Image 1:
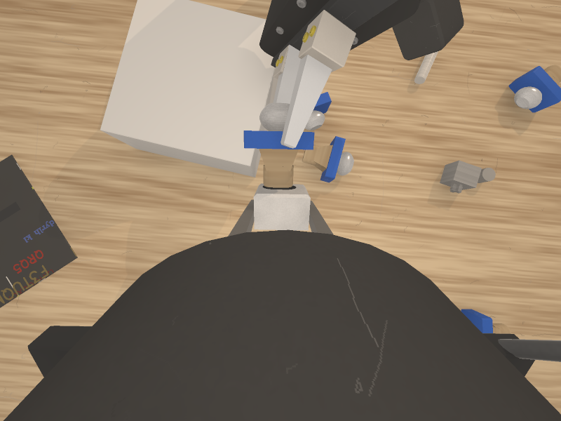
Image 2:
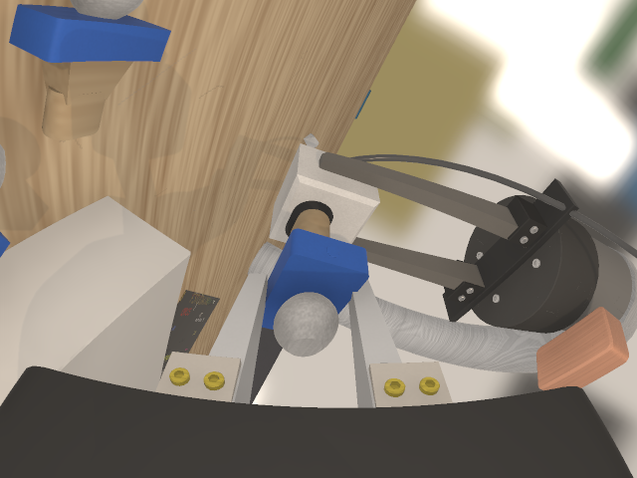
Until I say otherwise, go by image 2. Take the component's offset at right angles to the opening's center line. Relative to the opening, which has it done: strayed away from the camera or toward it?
away
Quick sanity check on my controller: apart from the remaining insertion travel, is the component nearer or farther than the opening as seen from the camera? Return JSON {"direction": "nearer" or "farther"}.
{"direction": "farther"}
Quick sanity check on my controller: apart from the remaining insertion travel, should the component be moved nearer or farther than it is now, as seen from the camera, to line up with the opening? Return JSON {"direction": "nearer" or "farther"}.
{"direction": "nearer"}
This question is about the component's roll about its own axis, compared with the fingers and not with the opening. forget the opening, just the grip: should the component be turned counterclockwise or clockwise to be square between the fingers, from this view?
counterclockwise
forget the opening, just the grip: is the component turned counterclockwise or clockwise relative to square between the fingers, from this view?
clockwise
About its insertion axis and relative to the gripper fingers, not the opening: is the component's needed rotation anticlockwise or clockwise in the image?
anticlockwise
